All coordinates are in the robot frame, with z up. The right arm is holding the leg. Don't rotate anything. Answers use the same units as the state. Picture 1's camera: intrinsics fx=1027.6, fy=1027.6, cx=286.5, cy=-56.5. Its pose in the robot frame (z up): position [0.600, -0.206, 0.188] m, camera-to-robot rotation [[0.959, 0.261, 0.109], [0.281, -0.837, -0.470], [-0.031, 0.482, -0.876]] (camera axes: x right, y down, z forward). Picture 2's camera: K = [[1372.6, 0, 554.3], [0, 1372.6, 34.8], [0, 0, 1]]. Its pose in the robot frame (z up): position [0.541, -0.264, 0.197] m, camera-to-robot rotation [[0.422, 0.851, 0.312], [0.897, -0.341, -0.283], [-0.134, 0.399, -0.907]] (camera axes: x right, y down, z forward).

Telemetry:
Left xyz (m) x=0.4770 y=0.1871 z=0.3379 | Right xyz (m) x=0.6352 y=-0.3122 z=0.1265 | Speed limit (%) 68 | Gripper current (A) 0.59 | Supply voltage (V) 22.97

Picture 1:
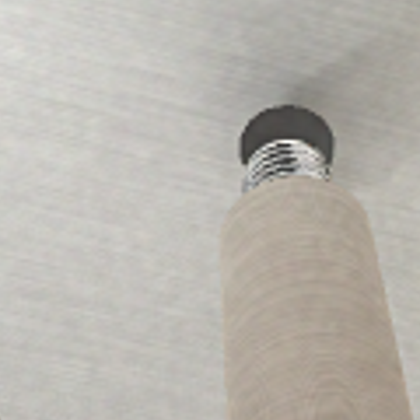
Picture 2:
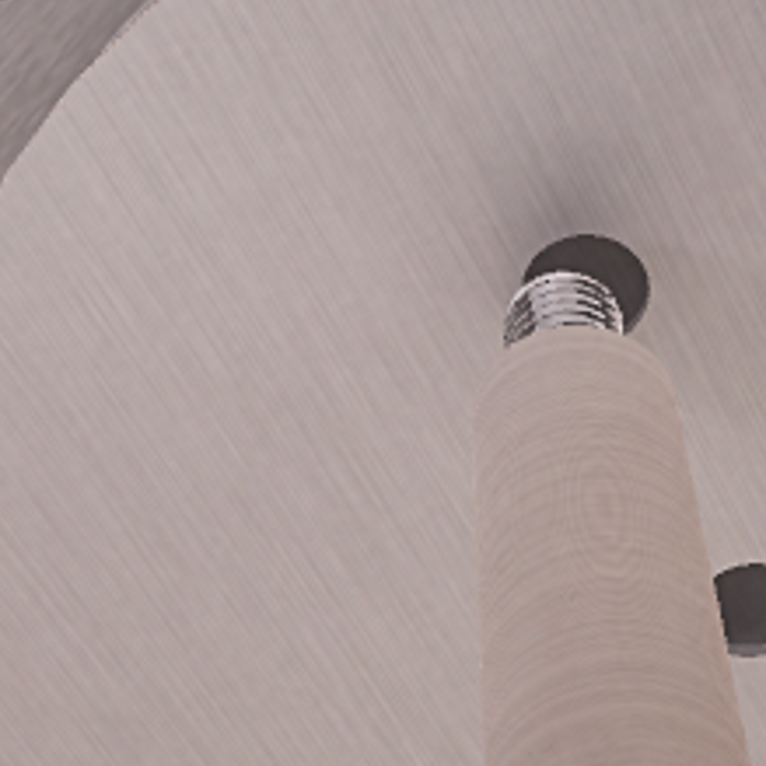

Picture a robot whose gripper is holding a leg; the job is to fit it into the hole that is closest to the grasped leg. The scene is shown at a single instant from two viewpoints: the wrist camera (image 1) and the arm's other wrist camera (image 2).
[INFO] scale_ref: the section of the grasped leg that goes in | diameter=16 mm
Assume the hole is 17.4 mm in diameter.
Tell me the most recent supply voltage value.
22.97 V
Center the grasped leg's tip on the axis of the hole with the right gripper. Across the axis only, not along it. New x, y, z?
x=0.6341 y=-0.3082 z=0.1258
